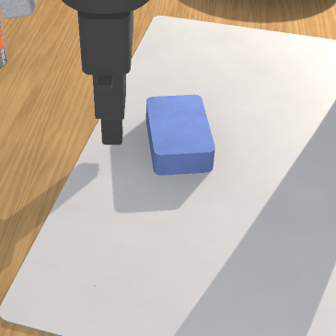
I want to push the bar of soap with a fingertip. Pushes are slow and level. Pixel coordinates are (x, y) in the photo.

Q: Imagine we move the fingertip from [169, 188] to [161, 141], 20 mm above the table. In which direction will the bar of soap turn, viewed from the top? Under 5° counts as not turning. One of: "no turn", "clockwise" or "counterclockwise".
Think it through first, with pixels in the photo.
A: In the photo, it goes mostly up.
The center of mass is at [178, 133]. Projected to the push's height, it's at [178, 127].
The push's line passes left of the center of mass.
Pushing up, left of the center of mass, turns it clockwise.
Answer: clockwise
